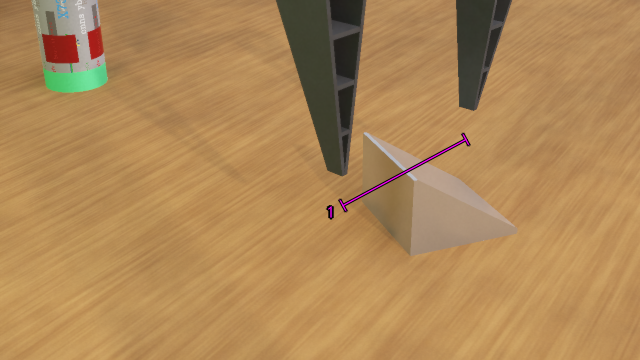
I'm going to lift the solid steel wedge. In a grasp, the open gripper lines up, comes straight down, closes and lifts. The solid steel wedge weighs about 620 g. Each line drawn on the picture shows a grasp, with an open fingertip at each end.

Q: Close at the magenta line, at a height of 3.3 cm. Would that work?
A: No.

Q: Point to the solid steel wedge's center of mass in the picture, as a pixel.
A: (423, 196)
